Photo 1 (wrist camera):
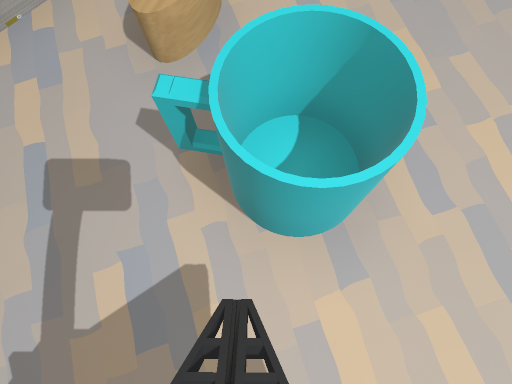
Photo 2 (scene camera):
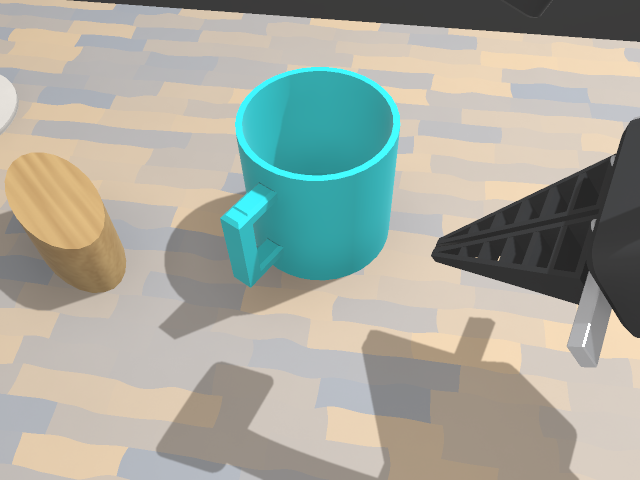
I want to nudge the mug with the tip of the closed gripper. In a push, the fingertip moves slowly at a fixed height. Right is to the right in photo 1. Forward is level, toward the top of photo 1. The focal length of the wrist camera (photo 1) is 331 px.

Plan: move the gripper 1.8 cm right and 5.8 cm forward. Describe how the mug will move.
It slides along with almost no turn.
